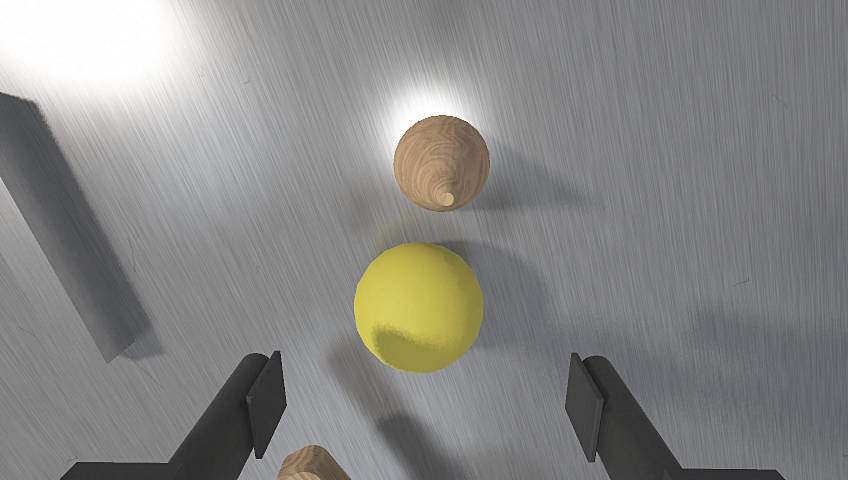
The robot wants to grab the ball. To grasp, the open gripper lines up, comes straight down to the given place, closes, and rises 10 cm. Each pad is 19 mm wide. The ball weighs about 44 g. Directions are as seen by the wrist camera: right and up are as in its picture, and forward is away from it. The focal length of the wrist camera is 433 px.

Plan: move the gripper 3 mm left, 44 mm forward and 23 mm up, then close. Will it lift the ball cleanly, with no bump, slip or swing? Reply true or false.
true
